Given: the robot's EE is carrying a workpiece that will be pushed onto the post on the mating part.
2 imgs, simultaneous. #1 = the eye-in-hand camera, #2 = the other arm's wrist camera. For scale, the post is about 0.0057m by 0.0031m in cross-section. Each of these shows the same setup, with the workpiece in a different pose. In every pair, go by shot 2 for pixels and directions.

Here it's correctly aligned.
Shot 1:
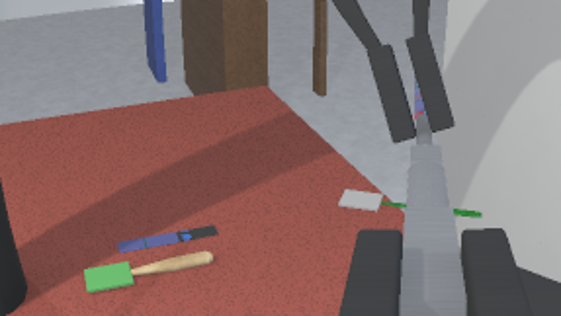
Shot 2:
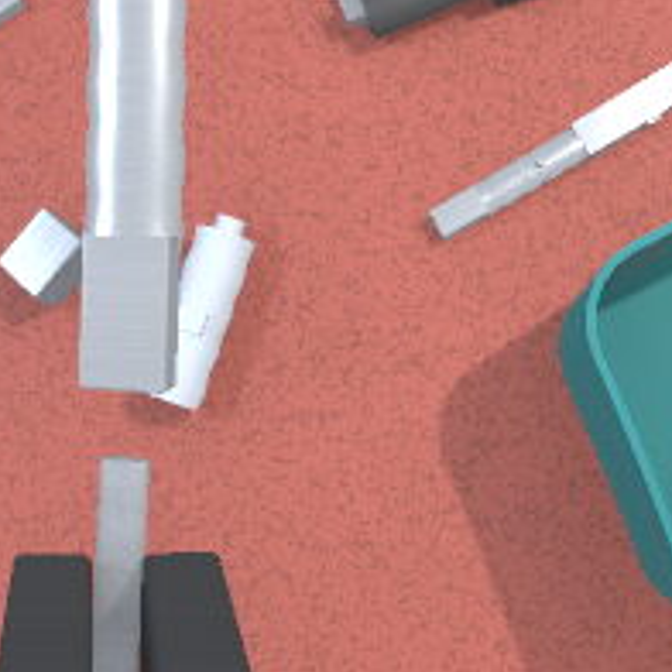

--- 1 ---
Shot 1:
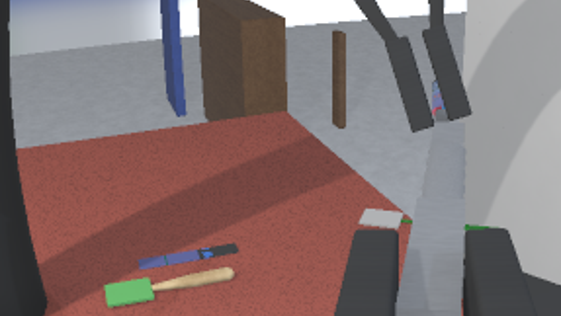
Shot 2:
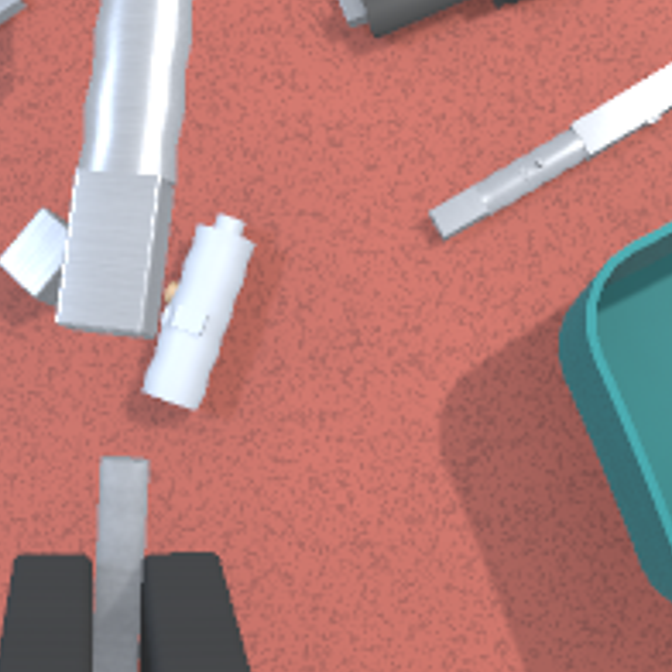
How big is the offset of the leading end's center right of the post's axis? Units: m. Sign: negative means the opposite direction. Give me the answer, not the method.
-0.0026

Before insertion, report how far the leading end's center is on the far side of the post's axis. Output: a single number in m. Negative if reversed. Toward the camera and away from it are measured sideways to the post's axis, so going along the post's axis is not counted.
-0.0033

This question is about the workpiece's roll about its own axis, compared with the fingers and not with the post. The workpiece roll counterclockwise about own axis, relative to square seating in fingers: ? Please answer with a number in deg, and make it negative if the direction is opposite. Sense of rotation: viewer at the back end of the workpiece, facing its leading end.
0

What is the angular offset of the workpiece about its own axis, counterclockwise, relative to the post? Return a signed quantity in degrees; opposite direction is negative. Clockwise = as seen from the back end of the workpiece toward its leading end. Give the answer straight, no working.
-1

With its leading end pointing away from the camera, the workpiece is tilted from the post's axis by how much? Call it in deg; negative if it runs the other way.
-8
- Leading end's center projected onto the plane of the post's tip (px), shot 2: (101, 463)
